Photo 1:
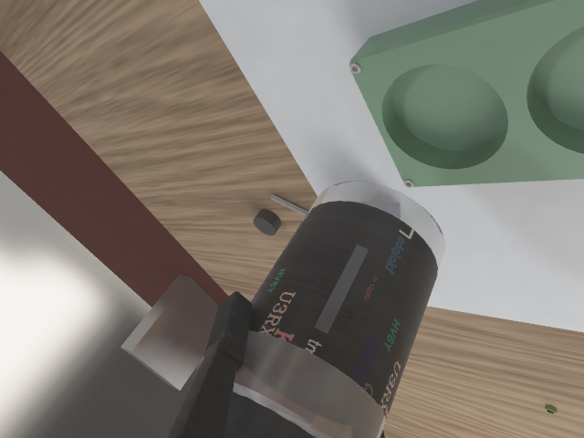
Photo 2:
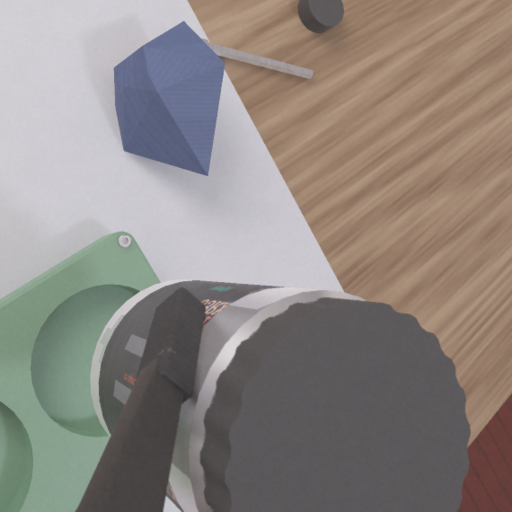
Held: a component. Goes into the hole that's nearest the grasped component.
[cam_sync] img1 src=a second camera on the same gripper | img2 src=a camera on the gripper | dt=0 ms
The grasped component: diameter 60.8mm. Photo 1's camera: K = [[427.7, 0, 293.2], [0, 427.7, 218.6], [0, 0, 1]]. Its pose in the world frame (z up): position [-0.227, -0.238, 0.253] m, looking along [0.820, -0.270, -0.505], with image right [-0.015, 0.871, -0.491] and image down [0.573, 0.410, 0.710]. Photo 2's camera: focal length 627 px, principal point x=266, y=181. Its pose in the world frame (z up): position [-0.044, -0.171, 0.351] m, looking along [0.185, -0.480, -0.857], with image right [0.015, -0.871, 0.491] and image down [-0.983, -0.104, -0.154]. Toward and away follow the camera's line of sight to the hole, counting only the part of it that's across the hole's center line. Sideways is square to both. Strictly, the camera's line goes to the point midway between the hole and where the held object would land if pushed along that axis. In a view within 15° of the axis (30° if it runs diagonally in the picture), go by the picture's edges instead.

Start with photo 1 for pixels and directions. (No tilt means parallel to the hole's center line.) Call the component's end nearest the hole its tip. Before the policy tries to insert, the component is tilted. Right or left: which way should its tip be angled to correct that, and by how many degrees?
Right, 1.8 degrees

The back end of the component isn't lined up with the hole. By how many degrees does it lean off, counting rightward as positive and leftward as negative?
+1.8°

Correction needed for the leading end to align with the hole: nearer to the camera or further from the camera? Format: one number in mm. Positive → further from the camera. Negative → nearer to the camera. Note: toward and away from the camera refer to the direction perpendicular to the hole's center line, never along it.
-3.6

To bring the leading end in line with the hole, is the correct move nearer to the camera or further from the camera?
Nearer

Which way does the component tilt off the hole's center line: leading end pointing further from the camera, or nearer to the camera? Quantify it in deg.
Further, 2.9°

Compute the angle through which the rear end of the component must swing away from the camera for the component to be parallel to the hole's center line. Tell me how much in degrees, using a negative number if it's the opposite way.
+2.9

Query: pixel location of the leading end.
x=377, y=229

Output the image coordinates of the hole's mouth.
x=440, y=121

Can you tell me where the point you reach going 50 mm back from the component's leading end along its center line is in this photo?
x=331, y=322

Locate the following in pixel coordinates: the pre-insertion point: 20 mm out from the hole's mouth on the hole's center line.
x=427, y=144

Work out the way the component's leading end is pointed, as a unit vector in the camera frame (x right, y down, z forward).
[0.46, -0.70, 0.55]

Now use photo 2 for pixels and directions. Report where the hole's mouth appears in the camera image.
x=108, y=358

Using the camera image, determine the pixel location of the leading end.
x=178, y=368

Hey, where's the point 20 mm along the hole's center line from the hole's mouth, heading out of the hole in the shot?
x=121, y=363

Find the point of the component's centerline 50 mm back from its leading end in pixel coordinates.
x=239, y=396

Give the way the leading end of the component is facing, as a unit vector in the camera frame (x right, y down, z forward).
[-0.46, 0.11, 0.88]

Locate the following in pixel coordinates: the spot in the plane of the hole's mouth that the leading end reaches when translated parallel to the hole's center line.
x=114, y=350

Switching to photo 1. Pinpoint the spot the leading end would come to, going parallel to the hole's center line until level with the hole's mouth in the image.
x=434, y=124
